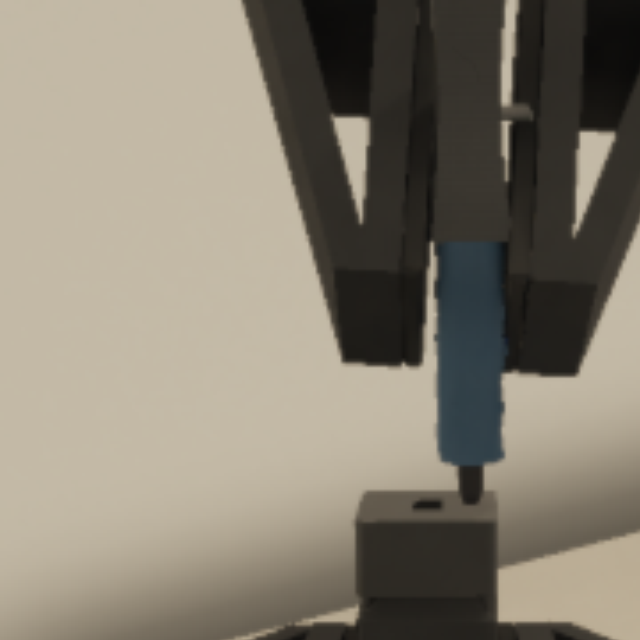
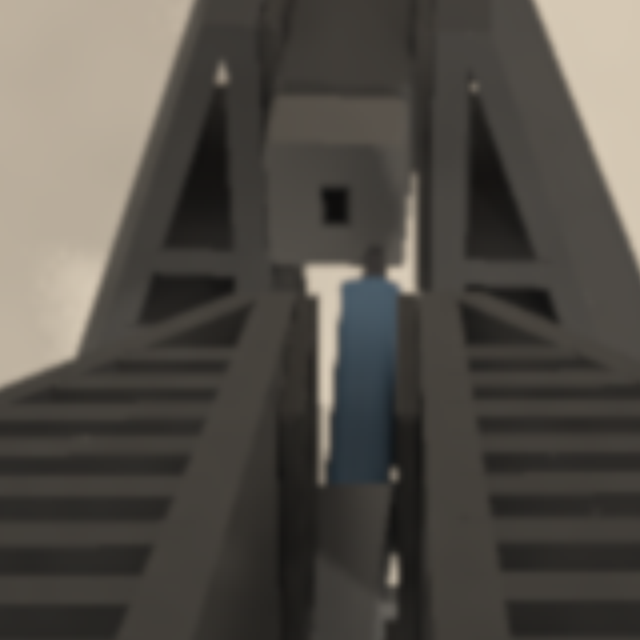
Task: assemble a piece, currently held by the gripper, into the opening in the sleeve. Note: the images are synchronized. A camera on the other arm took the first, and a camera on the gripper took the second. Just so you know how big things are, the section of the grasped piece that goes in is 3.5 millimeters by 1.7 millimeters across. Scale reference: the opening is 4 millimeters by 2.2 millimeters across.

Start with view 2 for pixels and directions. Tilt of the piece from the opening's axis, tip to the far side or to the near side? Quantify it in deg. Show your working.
If it were straight, the piece would be seen about 42° from end-on
It's seen about 58° from end-on
Its rear end leans 58 - 42 = 16° to the far side, so its tip points to the near side
Answer: 16 degrees to the near side

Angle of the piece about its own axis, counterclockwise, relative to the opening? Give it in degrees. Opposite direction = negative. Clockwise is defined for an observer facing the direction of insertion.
+4

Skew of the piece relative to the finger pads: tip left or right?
Right

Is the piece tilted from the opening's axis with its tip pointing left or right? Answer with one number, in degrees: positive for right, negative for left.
-2

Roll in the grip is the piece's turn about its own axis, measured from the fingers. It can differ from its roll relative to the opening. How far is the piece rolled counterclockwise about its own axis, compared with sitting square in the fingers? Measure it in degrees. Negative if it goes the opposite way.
+5

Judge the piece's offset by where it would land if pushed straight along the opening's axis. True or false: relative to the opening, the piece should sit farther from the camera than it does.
False

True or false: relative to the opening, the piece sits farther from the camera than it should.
True
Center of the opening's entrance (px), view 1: (427, 505)
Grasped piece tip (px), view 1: (469, 499)
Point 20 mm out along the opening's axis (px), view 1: (425, 235)
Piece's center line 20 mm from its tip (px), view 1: (468, 237)
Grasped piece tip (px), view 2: (377, 252)
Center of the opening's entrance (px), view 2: (335, 206)
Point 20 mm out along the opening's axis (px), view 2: (310, 397)
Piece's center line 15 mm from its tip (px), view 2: (363, 429)
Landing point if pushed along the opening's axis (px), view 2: (378, 242)
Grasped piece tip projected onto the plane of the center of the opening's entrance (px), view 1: (470, 514)

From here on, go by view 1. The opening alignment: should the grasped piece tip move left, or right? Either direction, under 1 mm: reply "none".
Left
